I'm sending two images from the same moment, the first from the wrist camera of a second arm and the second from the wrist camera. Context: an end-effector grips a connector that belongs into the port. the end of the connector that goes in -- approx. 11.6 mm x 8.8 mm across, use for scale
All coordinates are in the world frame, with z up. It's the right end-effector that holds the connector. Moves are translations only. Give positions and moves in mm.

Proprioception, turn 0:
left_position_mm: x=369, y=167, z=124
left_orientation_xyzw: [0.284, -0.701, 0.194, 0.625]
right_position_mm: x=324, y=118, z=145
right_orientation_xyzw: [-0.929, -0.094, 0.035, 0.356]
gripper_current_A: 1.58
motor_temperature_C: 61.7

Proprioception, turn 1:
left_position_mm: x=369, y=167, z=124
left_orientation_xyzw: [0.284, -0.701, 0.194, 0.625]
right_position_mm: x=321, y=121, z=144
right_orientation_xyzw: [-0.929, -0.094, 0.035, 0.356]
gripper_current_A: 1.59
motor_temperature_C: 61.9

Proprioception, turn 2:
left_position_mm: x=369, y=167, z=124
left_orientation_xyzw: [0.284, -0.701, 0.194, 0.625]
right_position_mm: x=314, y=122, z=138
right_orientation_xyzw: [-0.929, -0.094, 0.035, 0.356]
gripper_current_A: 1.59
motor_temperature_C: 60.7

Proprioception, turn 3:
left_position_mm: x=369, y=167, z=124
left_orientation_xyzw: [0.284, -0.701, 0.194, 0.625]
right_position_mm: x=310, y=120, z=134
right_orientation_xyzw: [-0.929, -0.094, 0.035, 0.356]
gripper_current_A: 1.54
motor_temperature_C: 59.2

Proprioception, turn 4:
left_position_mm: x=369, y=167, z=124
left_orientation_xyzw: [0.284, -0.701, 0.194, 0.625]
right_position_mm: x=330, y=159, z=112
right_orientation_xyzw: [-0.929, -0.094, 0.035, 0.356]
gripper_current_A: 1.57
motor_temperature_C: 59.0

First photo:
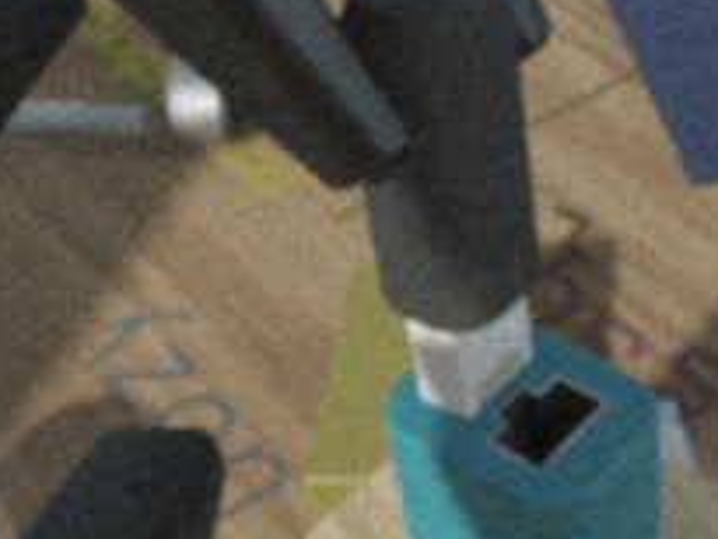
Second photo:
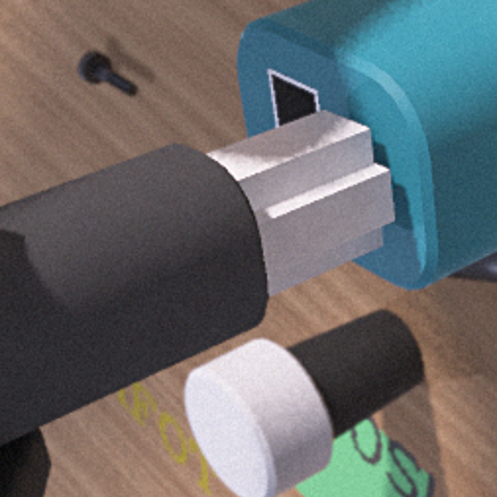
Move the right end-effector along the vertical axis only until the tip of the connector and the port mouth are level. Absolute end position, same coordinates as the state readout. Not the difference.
x=330, y=159, z=111
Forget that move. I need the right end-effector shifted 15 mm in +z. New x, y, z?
x=330, y=159, z=127
